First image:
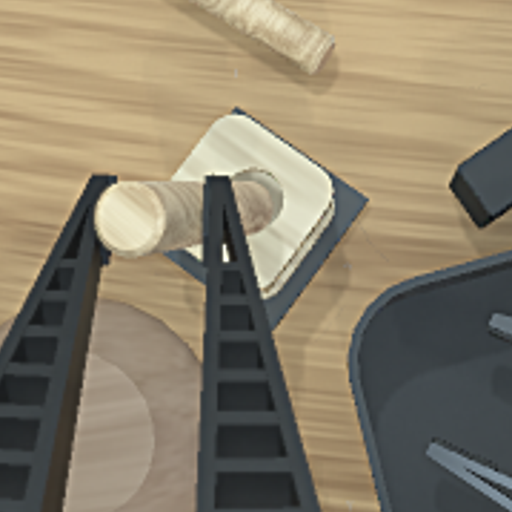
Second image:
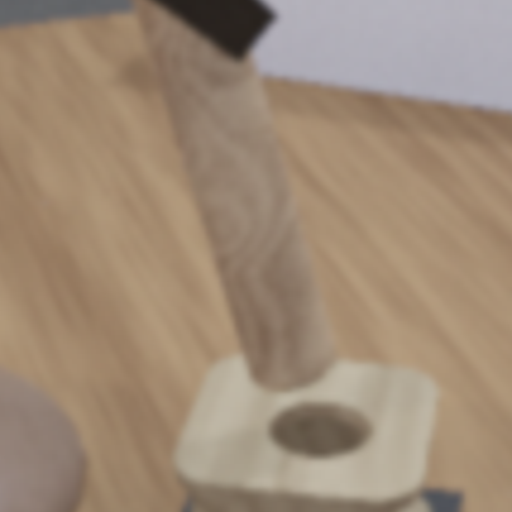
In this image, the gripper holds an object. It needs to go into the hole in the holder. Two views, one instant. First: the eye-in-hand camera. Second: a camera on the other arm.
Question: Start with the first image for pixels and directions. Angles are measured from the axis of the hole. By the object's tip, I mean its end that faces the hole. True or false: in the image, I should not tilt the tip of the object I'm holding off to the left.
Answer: False
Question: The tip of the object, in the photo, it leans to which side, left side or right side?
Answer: right
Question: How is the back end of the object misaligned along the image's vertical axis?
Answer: Tilted down
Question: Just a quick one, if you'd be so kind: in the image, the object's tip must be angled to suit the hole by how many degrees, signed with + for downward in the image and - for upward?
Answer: +11.1°
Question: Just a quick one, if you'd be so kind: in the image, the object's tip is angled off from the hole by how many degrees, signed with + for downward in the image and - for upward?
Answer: -11.1°
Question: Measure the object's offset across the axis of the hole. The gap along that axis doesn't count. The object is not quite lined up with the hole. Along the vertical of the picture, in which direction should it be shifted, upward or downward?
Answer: Upward
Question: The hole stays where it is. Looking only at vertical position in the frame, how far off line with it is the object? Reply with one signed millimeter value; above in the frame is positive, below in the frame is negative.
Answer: -4.4 mm
